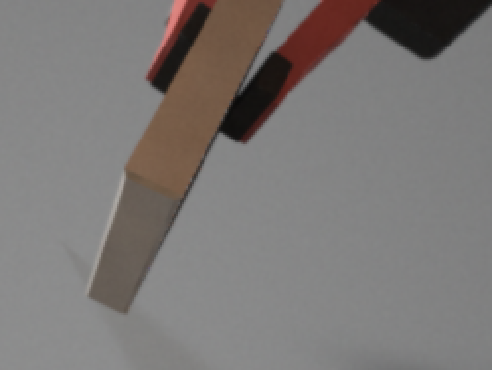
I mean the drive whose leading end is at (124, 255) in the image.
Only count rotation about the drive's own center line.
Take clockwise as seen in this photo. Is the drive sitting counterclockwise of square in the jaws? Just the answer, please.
yes
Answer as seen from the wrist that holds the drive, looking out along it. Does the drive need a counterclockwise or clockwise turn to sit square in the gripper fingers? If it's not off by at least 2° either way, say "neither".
counterclockwise
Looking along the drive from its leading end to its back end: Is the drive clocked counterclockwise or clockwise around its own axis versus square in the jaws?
counterclockwise
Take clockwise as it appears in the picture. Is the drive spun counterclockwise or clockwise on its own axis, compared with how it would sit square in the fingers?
counterclockwise
